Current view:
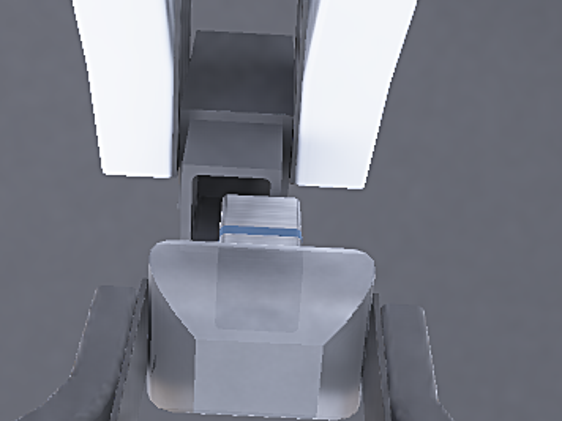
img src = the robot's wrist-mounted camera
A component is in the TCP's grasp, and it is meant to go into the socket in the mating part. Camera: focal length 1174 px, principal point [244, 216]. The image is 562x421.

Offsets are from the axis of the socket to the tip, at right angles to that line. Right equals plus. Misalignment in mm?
4 mm

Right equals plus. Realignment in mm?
-4 mm

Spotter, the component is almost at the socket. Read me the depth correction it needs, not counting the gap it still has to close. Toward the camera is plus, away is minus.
+1 mm
